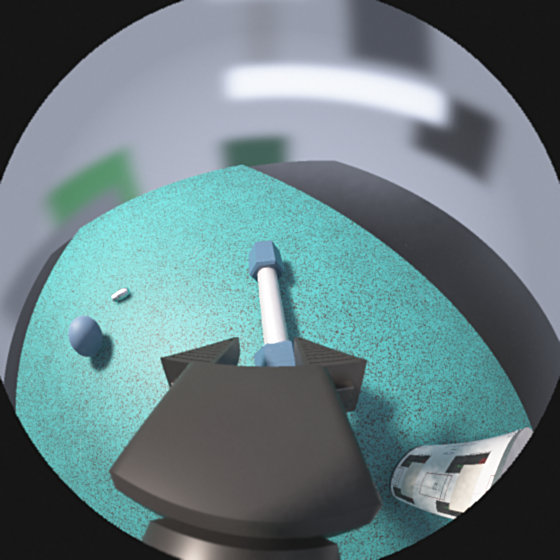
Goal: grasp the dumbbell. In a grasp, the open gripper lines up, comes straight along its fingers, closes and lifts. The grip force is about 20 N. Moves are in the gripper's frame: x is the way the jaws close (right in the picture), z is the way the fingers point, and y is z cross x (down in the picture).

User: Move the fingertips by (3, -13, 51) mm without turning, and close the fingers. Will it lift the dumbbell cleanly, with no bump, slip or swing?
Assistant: No

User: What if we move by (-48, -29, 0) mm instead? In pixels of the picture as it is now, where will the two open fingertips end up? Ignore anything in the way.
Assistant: (177, 307) and (226, 308)
